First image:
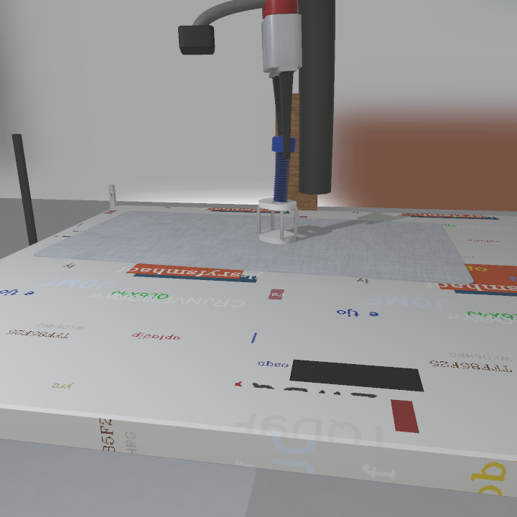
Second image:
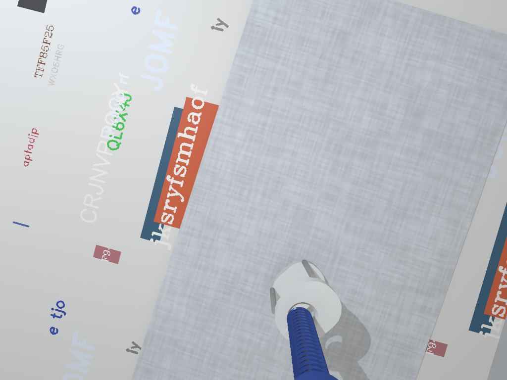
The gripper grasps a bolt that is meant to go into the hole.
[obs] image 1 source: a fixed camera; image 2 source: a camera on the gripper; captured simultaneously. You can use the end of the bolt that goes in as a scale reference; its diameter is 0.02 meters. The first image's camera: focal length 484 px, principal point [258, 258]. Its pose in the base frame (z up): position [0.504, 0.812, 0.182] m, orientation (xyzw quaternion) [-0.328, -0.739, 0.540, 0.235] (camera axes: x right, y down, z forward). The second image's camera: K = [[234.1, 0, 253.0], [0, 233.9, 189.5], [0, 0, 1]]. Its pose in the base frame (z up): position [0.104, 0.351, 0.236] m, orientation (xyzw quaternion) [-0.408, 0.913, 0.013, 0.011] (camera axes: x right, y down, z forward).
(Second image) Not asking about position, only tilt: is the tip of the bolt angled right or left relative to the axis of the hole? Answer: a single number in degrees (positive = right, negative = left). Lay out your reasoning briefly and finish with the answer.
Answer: Tip at [299, 318]
50 mm back along its center line: [311, 373]
If it were straight, that would be at [314, 369]
The difference has a component of 4.5 px left
At about 1.79 px/mm, that's 4.5 / 1.79 = 2.5 mm
Its rear end leans asin(2.5 / 50) = 3° that way, so its tip points right
Answer: 3
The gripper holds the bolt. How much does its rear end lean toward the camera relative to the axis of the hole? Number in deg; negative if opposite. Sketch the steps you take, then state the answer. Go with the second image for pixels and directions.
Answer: Tip at [299, 318]
50 mm back along its center line: [311, 373]
If it were straight, that would be at [314, 369]
The difference has a component of 3.4 px away from the camera
At about 1.78 px/mm, that's 3.4 / 1.78 = 1.9 mm
Its rear end leans asin(1.9 / 50) = 2° that way, so its tip points toward the camera
Answer: -2
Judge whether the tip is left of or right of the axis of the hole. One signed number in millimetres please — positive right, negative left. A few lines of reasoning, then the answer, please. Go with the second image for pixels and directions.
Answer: Tip at [299, 318], hole at [302, 317]
Gap along the axis ≈ 2.1 mm
Pushed straight in, it lands at [299, 317]
Its miss has a component of 3.2 px left
Scale that way ≈ 1.28 px/mm
Offset = 3.2 / 1.28 = 2.5 mm
Answer: -2.5
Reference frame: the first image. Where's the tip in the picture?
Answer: [280, 200]
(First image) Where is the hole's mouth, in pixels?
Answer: [280, 201]
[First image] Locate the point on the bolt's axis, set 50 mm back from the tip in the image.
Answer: [282, 163]
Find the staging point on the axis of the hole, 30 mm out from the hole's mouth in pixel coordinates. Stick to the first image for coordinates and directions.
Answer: [280, 179]
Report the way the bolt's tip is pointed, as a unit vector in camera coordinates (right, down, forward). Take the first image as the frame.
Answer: [-0.05, 0.94, 0.34]
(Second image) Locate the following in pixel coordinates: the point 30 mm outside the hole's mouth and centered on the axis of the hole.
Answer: [311, 343]
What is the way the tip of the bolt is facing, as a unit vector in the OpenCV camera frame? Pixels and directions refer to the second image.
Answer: [0.07, -0.07, 1.00]
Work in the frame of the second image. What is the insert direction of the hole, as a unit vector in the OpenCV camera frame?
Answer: [0.03, -0.02, 1.00]
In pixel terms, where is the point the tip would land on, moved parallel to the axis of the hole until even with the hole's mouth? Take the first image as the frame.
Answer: [280, 202]
